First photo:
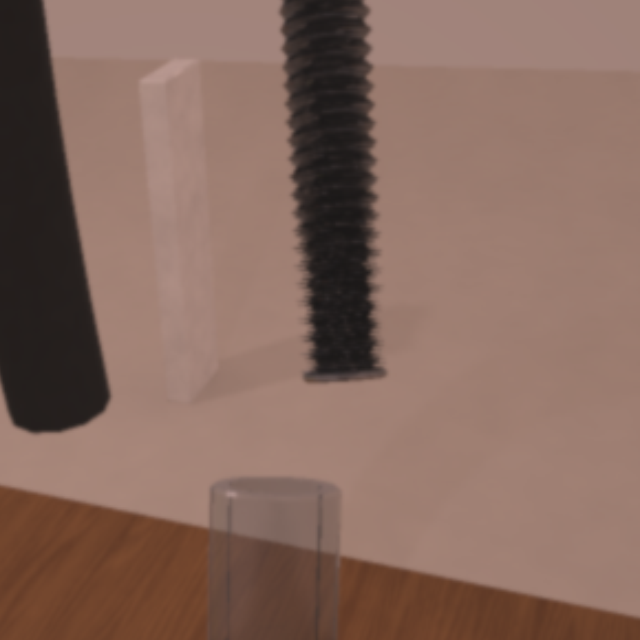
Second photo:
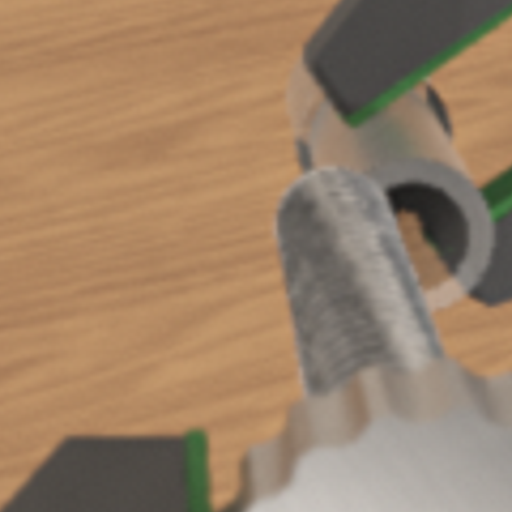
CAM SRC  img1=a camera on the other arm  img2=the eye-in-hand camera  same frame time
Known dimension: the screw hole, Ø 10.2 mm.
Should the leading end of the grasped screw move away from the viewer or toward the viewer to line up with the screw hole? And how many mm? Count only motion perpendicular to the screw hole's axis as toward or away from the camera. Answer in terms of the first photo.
5.2 mm toward
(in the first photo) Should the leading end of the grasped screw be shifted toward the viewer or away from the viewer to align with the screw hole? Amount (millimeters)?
5.2 mm toward
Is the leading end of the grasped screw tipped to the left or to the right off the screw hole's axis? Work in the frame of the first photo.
right
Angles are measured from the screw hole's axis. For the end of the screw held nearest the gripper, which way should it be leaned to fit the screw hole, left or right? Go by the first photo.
right
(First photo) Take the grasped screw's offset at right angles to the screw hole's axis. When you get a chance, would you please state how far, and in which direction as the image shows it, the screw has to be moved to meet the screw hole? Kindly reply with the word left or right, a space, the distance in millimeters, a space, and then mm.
left 7.4 mm
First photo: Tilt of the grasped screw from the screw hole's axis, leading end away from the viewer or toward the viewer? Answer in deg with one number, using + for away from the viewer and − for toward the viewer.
0
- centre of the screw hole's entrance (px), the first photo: (275, 485)
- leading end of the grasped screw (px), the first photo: (344, 379)
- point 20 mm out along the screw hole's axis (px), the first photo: (279, 303)
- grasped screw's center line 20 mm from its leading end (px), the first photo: (334, 199)
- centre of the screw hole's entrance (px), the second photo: (412, 237)
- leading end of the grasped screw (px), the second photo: (331, 220)
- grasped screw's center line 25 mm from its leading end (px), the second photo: (362, 330)
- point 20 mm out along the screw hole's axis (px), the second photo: (436, 299)
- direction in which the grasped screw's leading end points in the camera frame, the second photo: [-0.01, -0.23, 0.97]
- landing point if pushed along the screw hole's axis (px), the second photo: (324, 189)
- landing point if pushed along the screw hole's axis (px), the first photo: (341, 480)
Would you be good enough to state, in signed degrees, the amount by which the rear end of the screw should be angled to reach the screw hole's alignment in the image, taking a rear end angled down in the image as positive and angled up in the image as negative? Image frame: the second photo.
-4°
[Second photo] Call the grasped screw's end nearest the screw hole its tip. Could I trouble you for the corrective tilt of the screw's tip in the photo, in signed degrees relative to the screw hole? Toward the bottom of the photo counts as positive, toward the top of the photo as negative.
+4°
